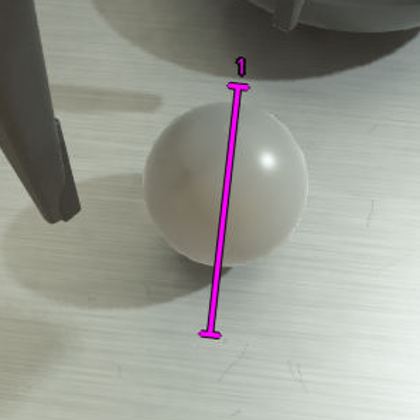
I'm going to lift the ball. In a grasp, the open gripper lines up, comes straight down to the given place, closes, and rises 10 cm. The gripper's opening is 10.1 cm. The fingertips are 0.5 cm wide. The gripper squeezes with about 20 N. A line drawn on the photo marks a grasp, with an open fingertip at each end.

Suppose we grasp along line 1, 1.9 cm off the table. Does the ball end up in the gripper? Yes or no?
Yes
